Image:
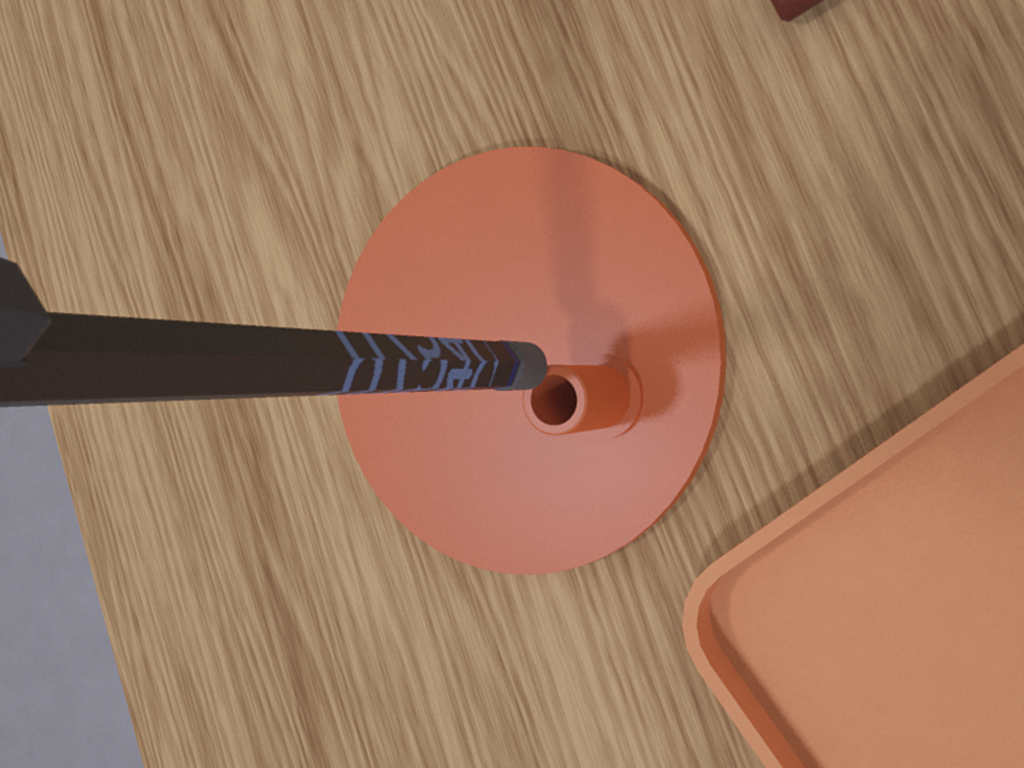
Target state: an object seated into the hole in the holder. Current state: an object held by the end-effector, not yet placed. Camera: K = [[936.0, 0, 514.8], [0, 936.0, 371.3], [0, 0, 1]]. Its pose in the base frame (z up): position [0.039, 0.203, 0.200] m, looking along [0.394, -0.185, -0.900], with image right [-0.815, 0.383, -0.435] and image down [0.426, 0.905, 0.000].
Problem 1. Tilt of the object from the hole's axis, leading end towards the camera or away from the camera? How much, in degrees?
0°

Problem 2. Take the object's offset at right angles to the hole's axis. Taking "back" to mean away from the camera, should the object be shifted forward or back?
forward

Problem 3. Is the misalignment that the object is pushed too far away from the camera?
Yes

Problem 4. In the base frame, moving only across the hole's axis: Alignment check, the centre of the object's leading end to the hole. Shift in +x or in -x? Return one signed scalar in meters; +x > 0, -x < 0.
-0.001

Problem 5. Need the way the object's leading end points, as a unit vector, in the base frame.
[0.00, 0.00, -1.00]

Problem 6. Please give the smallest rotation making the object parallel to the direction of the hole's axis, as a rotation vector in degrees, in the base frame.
[0, 0, 0]

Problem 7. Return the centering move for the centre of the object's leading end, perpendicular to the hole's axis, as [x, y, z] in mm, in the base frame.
[-1.5, 7.0, 0.0]

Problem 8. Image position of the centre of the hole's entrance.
x=553, y=400

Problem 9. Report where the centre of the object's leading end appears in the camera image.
x=527, y=366

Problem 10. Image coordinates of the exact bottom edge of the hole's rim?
x=554, y=425

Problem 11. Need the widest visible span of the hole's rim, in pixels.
51 px

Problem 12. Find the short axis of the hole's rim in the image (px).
47 px

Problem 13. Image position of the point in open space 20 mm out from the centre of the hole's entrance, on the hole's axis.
x=499, y=403

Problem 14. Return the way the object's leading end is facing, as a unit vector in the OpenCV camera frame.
[0.44, 0.00, 0.90]

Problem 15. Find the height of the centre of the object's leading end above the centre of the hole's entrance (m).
0.001 m

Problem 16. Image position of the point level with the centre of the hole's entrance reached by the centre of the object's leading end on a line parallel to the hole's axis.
x=530, y=366

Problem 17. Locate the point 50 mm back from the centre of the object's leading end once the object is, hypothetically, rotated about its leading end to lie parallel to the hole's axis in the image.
x=351, y=363

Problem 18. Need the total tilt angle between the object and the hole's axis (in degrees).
0°
